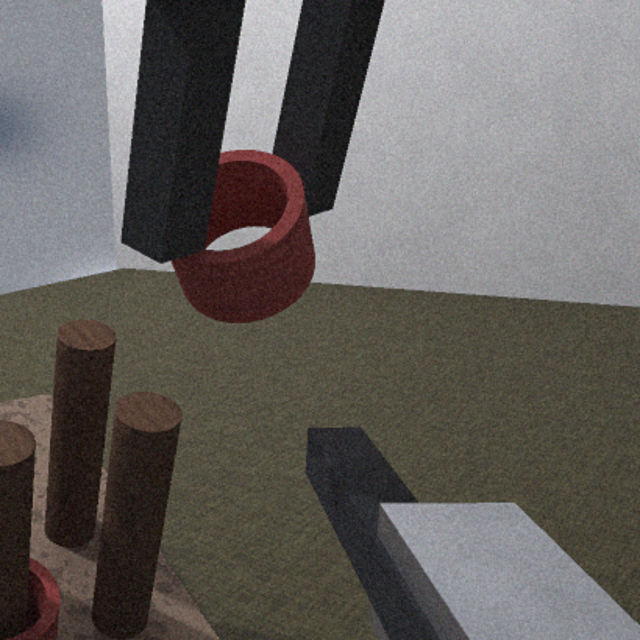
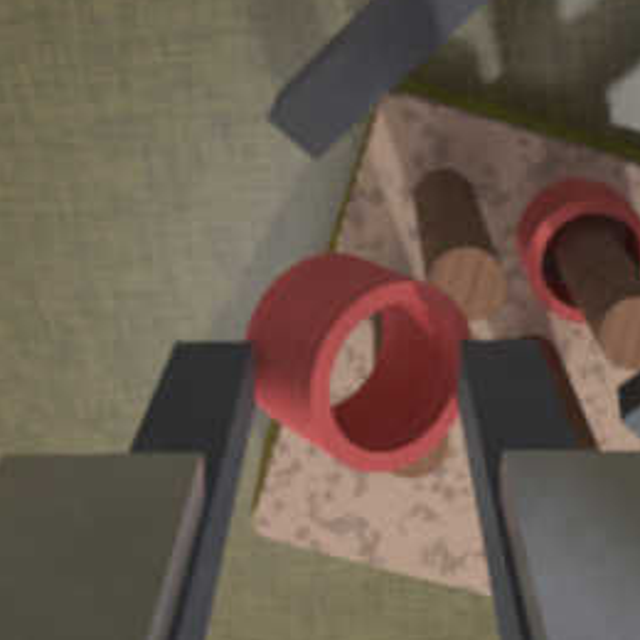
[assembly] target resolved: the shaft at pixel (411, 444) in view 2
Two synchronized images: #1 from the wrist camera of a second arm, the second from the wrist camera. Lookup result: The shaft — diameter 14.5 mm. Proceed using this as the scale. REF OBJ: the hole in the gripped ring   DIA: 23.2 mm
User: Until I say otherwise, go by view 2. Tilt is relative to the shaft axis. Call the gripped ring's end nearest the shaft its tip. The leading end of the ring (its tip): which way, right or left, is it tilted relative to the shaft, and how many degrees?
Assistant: Left, 34°

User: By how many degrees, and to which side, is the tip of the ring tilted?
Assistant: 34° to the left

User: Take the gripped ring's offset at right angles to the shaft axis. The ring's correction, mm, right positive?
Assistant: 15.2 mm

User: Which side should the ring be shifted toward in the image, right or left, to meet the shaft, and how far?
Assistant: Right, 15.2 mm

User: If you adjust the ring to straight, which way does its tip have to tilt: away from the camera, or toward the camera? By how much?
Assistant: Toward the camera, 2 degrees

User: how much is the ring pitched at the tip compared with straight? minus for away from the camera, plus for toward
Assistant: -2°

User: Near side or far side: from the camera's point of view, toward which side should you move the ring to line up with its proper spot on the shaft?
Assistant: Far side
